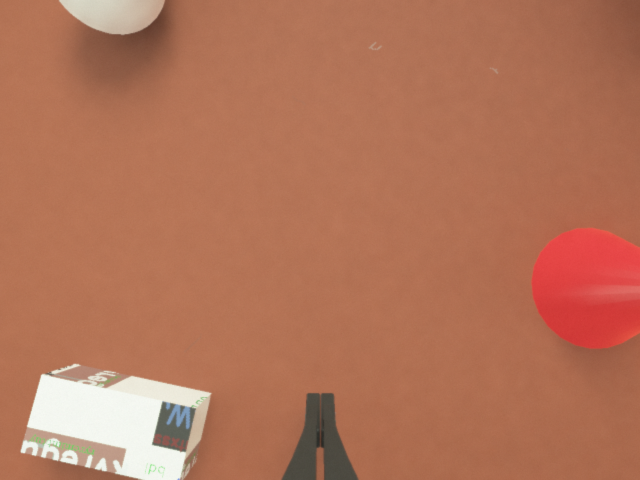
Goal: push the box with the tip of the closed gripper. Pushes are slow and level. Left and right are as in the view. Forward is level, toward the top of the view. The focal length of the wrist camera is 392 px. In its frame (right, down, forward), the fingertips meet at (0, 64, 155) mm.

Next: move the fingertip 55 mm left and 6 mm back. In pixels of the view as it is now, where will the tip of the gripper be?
(181, 417)

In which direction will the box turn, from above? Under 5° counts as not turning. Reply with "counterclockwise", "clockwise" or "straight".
straight
